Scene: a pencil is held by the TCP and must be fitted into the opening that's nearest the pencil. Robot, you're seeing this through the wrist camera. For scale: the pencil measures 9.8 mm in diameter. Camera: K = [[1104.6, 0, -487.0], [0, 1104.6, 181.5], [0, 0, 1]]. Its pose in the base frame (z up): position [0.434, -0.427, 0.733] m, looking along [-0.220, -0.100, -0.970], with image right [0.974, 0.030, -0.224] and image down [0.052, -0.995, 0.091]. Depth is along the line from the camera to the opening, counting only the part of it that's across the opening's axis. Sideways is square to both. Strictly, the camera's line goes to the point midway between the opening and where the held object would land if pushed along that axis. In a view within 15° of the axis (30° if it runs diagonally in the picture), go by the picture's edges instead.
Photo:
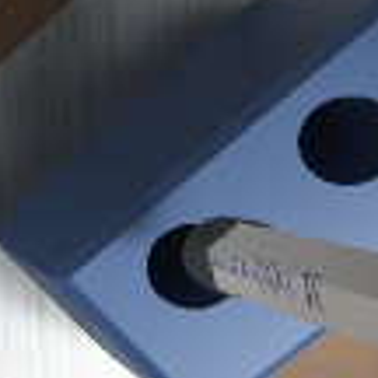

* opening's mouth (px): [194, 266]
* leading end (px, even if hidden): [221, 252]
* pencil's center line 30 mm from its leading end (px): [337, 286]
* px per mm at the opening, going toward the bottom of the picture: 7.3
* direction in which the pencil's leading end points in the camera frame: [0.22, -0.05, 0.97]
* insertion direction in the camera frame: [0.22, -0.09, 0.97]
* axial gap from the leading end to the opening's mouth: 11 mm
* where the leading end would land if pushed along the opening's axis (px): [189, 240]
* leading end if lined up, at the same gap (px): [226, 280]
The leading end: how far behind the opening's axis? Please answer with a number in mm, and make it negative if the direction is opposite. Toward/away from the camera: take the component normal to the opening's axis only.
-2
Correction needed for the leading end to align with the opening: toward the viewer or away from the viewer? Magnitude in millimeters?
away, 2 mm
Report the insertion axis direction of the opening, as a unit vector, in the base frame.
[0.00, 0.00, -1.00]
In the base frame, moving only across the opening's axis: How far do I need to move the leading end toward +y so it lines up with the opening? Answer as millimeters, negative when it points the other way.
-4
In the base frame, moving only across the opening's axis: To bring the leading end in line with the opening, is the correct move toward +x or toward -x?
+x
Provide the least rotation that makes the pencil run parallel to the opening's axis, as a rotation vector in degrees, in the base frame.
[2, 0, 0]
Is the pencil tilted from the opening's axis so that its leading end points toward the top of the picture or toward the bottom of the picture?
down
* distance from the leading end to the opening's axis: 4 mm
